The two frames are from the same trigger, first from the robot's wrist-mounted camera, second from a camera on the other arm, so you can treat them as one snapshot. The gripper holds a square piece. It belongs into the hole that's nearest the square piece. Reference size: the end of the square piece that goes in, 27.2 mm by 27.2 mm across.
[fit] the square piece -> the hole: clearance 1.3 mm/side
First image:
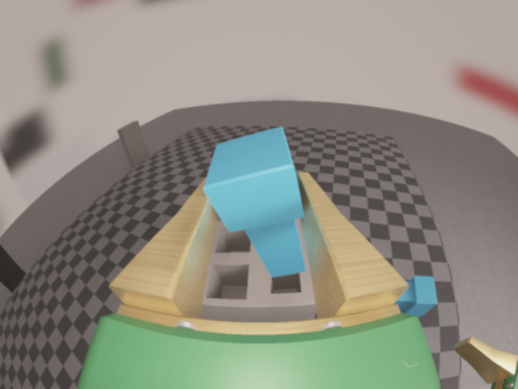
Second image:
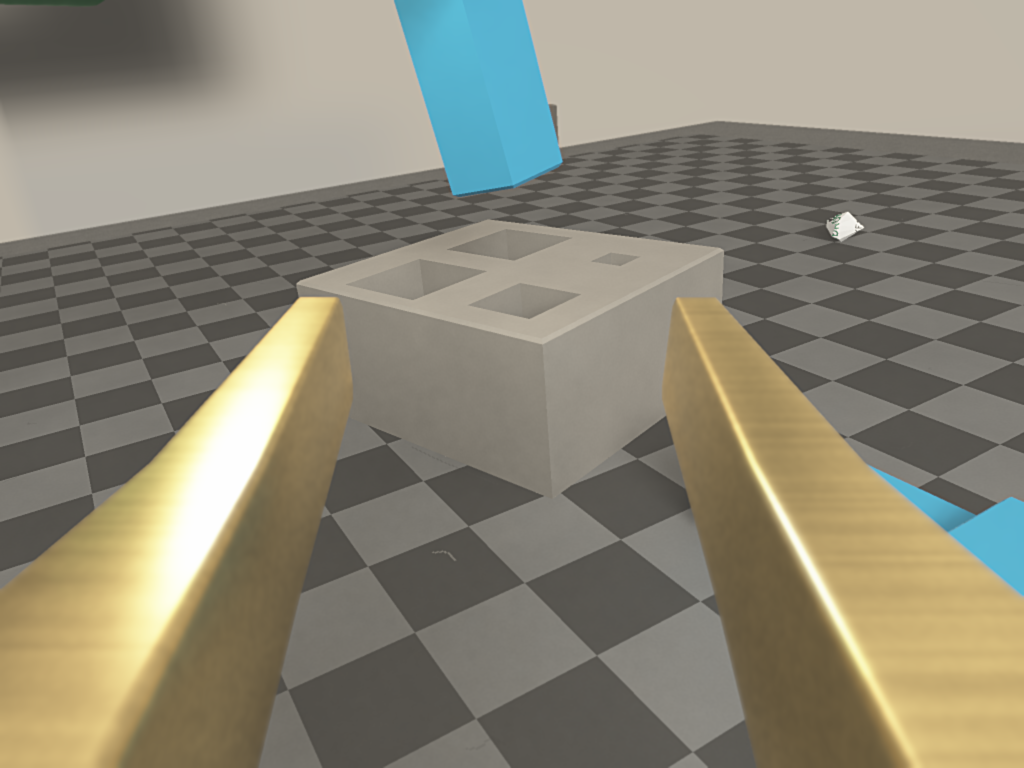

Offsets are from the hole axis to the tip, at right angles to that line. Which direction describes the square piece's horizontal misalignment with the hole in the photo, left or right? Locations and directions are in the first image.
Right
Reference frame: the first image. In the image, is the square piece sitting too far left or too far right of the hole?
Right
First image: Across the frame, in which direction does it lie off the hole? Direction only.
right
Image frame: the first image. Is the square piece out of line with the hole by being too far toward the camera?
Yes
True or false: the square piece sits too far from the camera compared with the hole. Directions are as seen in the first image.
False
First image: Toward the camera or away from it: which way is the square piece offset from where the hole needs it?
Toward
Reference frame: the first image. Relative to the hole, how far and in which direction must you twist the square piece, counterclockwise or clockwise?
Twist it 2° clockwise.
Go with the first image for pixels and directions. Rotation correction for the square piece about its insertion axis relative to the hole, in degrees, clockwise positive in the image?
+2
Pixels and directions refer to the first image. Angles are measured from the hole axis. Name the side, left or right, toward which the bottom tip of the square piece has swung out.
right
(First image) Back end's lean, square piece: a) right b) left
b
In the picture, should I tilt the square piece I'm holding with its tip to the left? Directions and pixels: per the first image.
Yes
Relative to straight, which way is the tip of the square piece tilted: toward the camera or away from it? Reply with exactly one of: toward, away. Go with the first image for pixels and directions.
away
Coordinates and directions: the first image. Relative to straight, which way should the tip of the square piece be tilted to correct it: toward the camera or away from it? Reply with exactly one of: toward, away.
toward
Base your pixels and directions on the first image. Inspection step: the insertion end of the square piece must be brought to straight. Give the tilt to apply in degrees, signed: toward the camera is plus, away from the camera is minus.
6°
